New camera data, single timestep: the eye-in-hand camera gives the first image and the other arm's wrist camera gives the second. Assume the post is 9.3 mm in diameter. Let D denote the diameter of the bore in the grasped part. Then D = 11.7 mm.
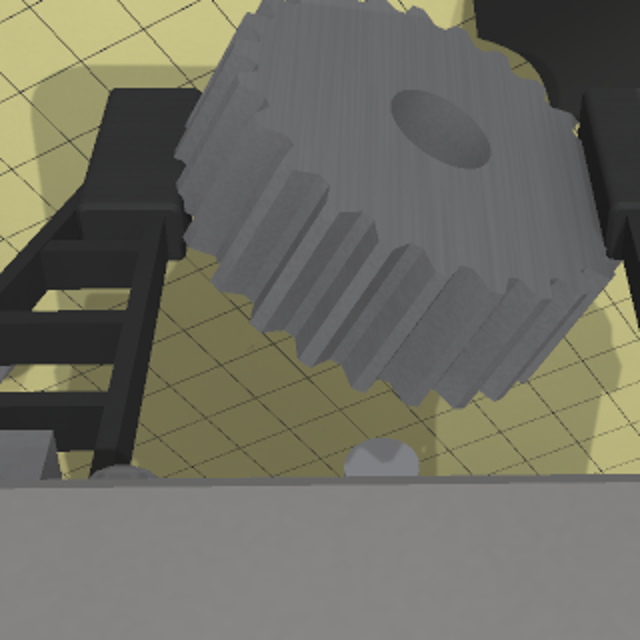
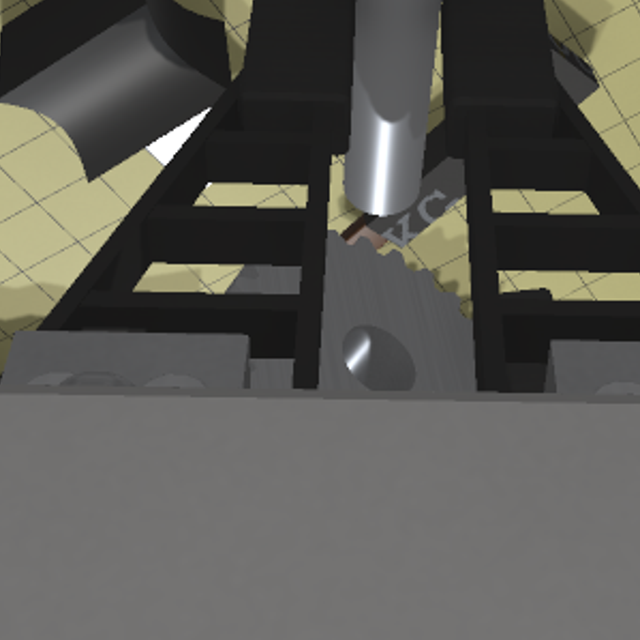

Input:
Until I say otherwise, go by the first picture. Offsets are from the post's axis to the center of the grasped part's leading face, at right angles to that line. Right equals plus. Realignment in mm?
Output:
1.5 mm

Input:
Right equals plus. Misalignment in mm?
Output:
-1.5 mm

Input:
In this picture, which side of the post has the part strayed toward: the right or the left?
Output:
It has strayed toward the left.

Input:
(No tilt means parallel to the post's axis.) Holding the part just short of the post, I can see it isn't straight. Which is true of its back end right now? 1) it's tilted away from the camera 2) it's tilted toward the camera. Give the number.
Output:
2

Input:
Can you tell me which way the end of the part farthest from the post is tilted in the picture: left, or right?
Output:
Right

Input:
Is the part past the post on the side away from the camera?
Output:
No

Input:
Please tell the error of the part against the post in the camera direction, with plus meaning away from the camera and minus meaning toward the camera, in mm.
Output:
-1.4 mm

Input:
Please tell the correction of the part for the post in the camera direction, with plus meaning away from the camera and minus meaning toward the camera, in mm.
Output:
+1.4 mm
